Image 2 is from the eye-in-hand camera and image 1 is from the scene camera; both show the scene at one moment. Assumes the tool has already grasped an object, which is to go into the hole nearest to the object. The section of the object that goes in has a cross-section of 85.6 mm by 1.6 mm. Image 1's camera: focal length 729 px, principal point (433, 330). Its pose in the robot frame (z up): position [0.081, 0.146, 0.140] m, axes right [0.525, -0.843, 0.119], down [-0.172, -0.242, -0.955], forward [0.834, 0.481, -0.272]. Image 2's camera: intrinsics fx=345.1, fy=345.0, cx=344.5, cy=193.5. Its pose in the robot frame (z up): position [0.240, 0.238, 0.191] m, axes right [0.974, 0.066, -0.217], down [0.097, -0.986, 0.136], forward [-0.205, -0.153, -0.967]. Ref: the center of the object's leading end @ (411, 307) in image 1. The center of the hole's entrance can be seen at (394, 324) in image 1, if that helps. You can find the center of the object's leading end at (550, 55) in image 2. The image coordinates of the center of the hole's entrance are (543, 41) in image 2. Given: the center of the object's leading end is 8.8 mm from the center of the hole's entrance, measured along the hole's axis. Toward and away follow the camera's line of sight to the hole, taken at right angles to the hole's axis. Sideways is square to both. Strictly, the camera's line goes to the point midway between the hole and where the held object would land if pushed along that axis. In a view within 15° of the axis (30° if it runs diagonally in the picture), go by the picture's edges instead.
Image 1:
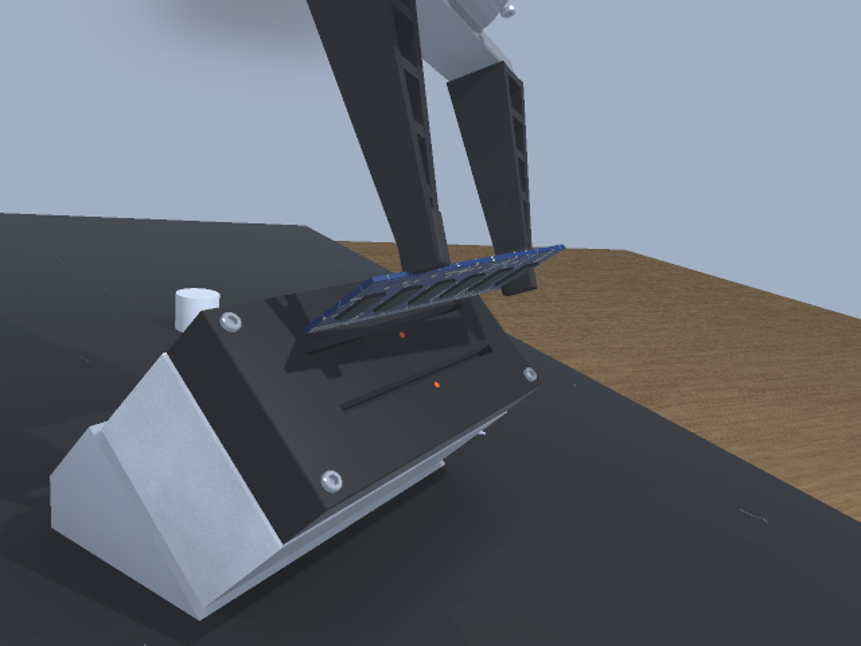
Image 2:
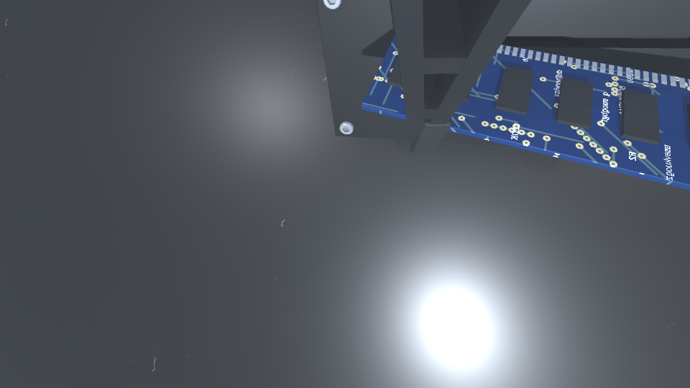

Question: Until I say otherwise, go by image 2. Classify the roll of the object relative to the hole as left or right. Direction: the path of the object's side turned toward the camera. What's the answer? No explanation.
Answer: Right
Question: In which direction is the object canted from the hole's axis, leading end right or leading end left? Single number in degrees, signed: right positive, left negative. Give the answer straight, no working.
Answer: 14
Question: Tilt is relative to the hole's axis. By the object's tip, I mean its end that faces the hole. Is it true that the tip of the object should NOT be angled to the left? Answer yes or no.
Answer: no
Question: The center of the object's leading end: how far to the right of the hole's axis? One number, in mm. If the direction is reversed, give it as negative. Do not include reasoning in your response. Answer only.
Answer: 0.5
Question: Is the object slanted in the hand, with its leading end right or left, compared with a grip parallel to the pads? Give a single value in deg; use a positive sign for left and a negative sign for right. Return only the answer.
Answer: -22
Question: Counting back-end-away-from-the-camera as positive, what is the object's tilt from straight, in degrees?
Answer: 3 degrees
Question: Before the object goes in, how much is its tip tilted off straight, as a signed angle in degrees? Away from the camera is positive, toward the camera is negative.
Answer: -3°
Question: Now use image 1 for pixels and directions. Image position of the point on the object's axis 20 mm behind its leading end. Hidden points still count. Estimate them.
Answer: (451, 281)
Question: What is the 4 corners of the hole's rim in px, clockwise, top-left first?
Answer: (302, 345), (457, 301), (462, 308), (308, 354)
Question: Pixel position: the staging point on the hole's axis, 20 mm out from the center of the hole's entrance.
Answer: (433, 287)
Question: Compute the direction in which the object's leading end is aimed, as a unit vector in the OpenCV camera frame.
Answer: [-0.62, 0.38, 0.69]
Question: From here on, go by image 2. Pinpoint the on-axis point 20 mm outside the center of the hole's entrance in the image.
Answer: (555, 78)
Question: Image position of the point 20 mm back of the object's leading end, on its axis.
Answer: (542, 107)
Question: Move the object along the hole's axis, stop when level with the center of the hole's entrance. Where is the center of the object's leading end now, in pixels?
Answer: (545, 40)
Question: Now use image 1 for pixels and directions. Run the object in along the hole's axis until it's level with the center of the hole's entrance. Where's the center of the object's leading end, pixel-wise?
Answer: (394, 323)
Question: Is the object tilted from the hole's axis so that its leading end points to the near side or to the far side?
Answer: Far side
